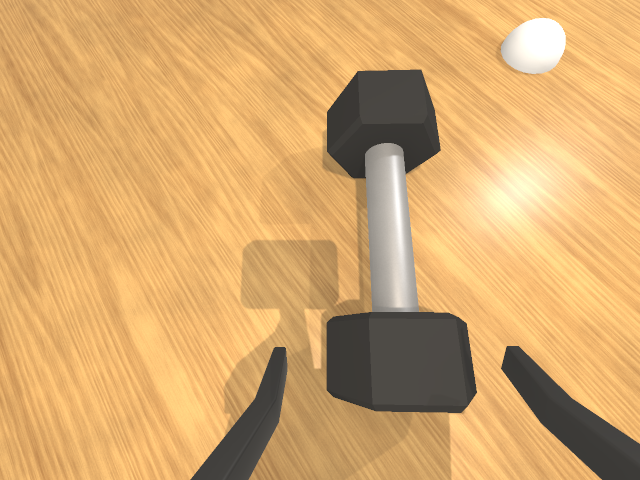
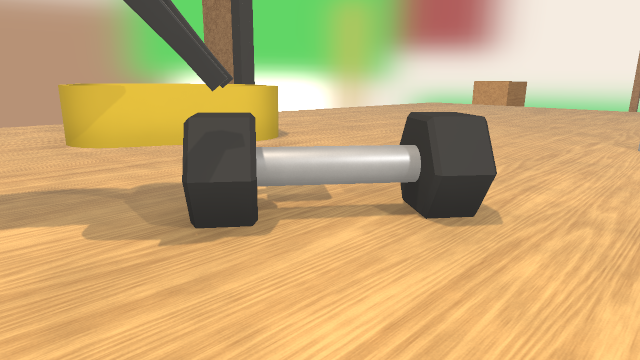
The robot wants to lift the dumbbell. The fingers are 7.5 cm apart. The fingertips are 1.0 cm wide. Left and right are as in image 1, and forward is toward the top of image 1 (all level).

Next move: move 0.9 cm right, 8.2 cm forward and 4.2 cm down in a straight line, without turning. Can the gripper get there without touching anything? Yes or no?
Yes
